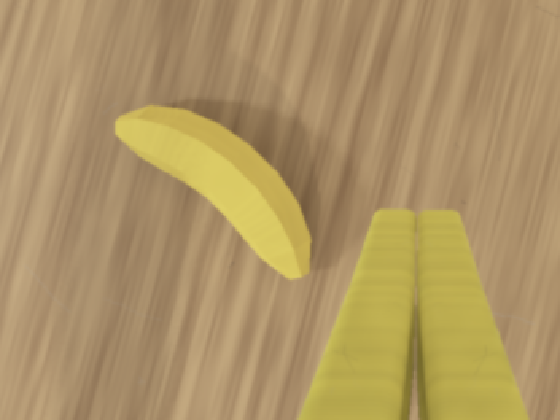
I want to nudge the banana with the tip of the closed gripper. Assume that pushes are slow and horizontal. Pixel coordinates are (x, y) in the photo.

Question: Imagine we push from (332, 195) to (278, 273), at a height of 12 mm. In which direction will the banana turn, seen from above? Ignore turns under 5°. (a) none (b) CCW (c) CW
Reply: c
